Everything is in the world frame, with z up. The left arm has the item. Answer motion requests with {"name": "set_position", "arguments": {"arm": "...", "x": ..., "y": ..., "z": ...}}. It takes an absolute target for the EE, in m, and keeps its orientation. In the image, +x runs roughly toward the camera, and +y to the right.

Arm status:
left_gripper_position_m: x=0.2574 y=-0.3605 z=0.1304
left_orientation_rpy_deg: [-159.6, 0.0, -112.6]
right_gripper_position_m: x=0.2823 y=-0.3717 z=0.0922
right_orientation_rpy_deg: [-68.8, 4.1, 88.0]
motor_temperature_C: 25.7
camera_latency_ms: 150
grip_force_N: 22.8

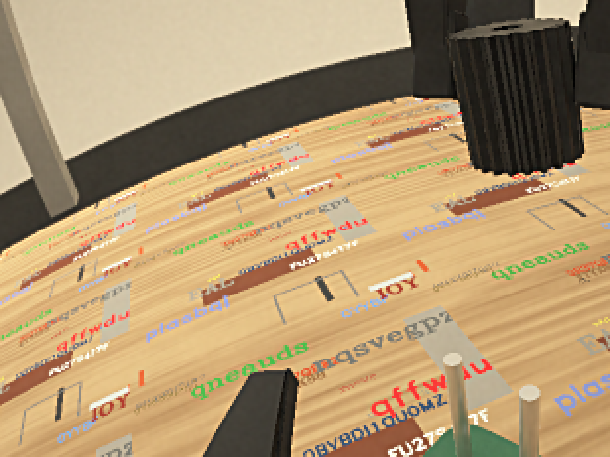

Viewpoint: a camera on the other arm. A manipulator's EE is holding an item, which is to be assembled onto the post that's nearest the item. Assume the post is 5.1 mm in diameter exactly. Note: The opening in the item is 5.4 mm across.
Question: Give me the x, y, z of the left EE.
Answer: x=0.2574 y=-0.3605 z=0.1304

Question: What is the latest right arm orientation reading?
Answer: [-68.8, 4.1, 88.0]
